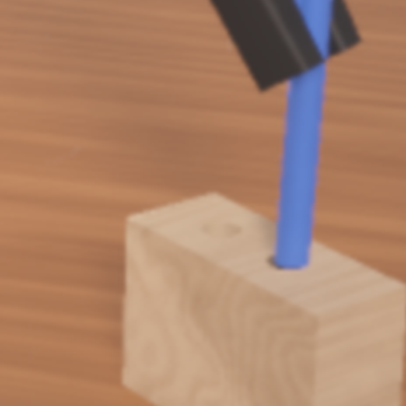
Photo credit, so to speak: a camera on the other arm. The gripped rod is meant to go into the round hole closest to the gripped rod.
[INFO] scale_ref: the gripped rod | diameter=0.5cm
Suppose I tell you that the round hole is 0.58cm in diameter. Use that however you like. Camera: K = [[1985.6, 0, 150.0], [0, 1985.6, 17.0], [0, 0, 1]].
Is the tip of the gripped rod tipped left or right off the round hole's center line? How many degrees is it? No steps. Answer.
left, 2°
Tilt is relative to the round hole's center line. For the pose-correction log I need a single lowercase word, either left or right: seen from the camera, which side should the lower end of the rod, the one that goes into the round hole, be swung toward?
right
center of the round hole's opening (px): [286, 261]
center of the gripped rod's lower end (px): [291, 262]
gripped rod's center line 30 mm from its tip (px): [308, 59]
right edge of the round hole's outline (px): [306, 263]
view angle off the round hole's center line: 66°
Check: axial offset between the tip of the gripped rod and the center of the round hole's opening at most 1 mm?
yes
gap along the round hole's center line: 0.3 mm
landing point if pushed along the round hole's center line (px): [291, 264]
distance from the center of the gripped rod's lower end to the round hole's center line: 1.0 mm
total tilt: 4°
